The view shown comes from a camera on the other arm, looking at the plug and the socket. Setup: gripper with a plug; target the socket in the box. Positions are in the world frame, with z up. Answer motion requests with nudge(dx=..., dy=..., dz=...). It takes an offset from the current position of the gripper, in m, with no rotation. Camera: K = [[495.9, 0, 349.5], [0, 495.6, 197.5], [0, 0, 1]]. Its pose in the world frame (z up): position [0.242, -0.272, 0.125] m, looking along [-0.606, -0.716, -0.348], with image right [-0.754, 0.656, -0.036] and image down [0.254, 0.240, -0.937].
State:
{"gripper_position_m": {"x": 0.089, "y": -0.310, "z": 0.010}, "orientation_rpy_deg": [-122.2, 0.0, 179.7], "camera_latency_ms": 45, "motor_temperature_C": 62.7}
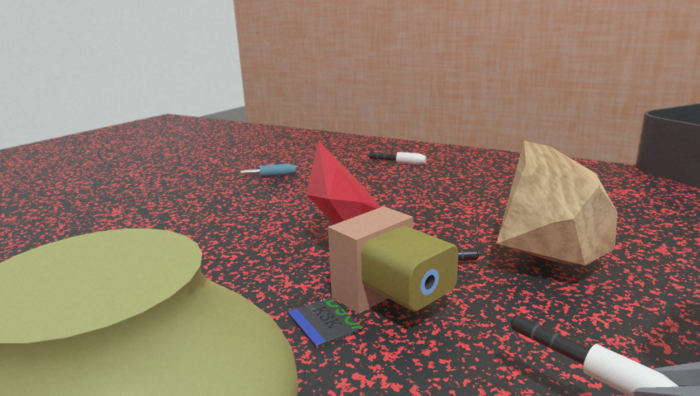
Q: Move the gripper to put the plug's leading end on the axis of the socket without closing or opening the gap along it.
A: nudge(dx=0.000, dy=0.000, dz=0.000)
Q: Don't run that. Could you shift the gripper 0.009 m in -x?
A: nudge(dx=-0.009, dy=0.000, dz=0.000)
